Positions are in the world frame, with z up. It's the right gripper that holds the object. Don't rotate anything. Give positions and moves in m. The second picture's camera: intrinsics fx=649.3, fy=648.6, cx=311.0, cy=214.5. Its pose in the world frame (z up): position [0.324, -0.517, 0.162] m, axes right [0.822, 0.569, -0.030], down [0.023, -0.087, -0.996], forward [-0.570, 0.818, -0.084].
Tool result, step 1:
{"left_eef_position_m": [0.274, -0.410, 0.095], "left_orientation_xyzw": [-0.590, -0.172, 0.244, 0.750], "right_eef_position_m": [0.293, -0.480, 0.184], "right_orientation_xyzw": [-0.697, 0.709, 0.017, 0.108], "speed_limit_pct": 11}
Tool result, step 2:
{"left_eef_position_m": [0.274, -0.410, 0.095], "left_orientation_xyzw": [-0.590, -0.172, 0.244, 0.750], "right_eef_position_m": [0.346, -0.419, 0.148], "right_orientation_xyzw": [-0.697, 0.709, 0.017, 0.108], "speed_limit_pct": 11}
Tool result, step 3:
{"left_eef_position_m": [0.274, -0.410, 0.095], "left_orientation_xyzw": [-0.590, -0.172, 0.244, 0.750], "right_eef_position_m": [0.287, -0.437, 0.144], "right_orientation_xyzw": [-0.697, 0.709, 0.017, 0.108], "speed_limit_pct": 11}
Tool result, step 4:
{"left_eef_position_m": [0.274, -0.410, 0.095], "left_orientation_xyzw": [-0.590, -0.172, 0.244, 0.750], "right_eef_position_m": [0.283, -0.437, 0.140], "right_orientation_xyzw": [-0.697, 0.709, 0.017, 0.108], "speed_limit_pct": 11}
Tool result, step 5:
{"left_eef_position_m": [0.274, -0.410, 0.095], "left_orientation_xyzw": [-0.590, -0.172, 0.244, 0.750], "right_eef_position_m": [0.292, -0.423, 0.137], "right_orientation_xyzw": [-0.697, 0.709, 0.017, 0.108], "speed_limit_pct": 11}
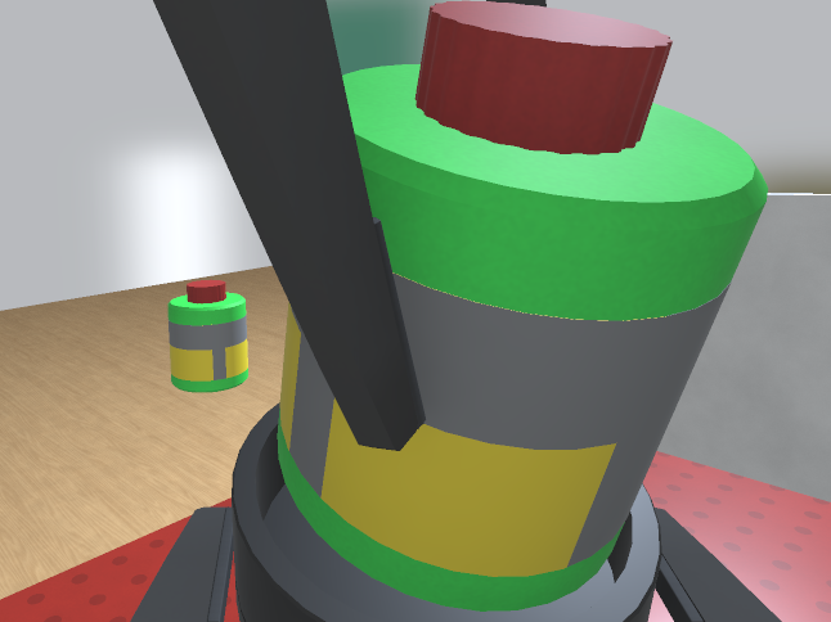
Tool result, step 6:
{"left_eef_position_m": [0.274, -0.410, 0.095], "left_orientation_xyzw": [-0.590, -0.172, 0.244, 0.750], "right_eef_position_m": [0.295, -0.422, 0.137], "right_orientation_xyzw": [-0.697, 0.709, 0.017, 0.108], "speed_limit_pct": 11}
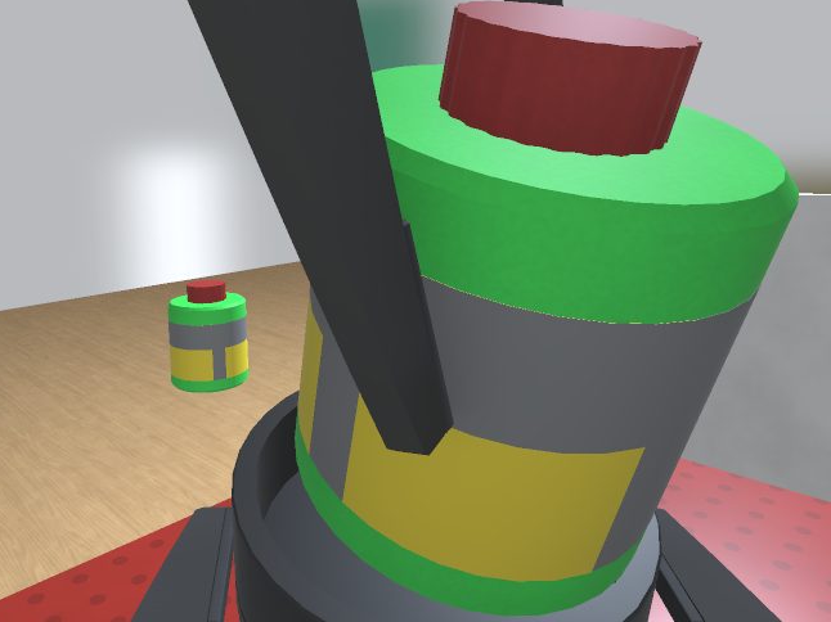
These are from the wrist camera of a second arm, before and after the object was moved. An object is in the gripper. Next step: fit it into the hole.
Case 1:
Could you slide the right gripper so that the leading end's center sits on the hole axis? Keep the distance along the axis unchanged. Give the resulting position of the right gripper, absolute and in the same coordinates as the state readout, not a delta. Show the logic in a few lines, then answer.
Now at [0.295, -0.422, 0.137]
Move by [-0.004, 0.000, 0.001]
x: 0.295 - 0.004 = 0.291
y: -0.422 + 0.000 = -0.422
z: 0.137 + 0.001 = 0.138
Answer: [0.291, -0.422, 0.138]

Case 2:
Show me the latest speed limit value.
11%

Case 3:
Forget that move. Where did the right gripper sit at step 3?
[0.287, -0.437, 0.144]
